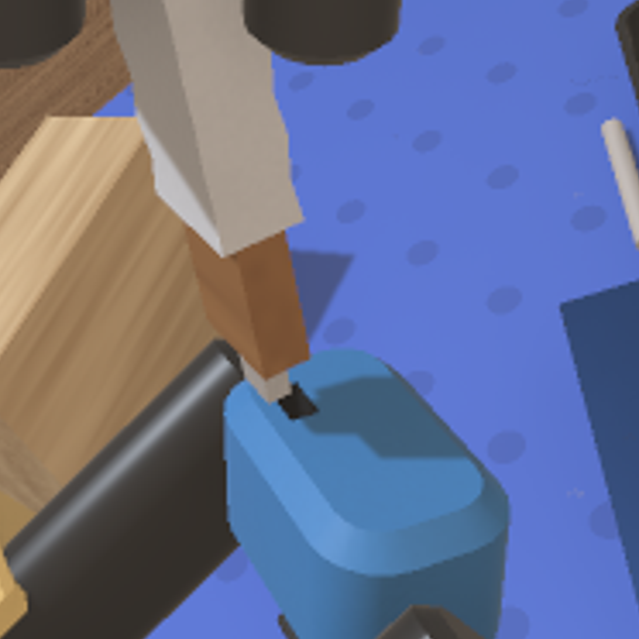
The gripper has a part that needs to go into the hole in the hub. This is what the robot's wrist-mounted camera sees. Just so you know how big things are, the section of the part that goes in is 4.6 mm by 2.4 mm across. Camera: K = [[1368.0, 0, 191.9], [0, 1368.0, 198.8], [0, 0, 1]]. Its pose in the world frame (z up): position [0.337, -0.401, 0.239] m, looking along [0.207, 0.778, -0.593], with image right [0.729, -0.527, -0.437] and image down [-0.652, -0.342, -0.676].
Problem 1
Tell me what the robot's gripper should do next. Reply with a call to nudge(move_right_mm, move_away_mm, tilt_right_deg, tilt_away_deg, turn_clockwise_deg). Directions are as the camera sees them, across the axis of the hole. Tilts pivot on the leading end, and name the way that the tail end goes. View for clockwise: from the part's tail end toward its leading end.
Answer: nudge(2.3, 2.4, 9, 3, 4)
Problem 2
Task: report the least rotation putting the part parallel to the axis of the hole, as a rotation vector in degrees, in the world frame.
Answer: [3, 9, -1]
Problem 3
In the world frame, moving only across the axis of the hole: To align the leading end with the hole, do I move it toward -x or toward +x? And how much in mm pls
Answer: 3.0 mm +x
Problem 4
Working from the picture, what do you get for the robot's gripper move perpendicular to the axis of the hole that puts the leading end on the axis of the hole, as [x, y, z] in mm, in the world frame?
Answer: [3.0, 0.6, -1.4]
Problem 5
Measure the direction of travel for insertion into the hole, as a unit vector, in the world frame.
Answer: [-0.43, 0.06, -0.90]
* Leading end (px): [268, 386]
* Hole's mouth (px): [293, 401]
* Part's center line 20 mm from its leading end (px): [227, 205]
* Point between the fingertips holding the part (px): [163, 12]
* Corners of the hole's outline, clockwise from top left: [267, 389], [296, 381], [320, 412], [290, 421]
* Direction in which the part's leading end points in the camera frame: [0.20, 0.83, 0.52]
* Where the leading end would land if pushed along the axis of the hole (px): [269, 417]
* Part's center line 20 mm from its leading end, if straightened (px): [265, 196]
